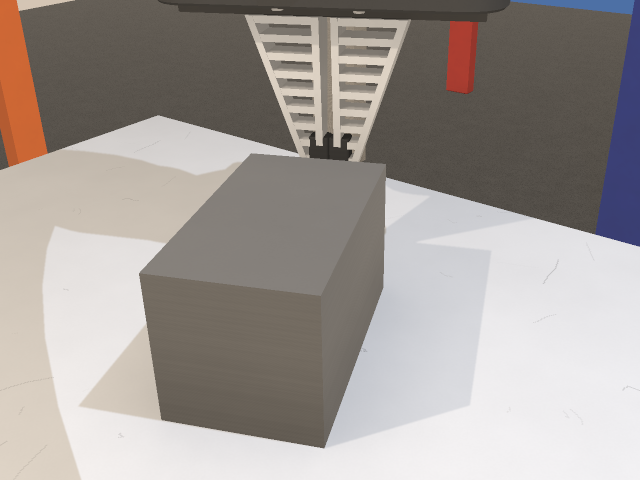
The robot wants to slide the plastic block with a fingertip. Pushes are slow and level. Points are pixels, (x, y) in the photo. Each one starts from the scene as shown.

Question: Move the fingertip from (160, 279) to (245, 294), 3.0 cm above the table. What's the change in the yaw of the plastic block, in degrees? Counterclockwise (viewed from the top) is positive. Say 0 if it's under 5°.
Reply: 15

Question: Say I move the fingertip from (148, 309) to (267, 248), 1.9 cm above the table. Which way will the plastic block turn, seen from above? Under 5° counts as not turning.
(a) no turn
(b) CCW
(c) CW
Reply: c

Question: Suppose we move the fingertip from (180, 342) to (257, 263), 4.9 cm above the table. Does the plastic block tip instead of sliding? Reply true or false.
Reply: false

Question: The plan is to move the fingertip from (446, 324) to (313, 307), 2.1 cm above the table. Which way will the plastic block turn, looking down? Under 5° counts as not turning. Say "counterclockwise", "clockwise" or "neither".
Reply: neither

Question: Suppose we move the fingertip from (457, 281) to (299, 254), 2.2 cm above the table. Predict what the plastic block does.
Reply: It slides, and turns counterclockwise by about 40° (seen from above).

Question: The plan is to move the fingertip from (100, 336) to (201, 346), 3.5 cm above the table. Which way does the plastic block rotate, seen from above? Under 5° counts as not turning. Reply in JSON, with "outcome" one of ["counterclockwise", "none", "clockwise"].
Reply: {"outcome": "counterclockwise"}
